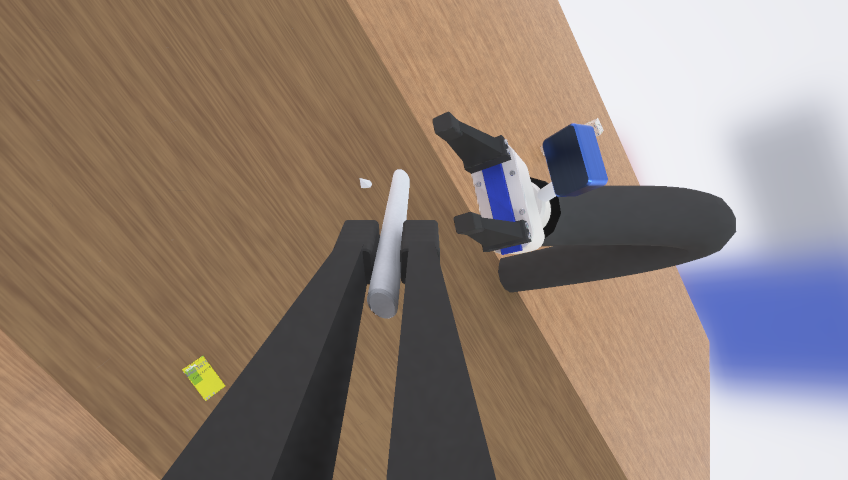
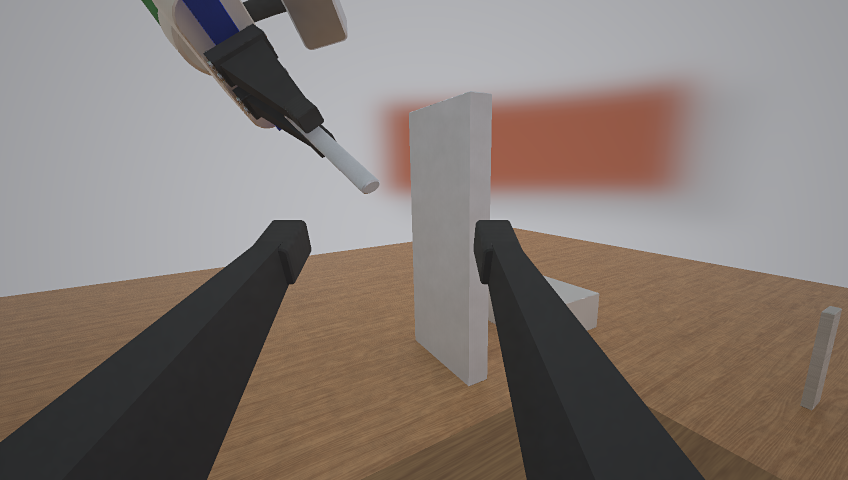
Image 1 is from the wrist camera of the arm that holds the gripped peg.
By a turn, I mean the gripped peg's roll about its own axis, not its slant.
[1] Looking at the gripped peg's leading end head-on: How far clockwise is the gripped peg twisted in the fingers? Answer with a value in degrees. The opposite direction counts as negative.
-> 17
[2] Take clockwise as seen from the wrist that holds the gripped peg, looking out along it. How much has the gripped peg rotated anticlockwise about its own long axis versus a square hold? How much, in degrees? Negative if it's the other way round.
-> 17
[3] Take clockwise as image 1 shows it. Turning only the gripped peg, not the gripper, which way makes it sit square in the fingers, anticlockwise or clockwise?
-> Clockwise
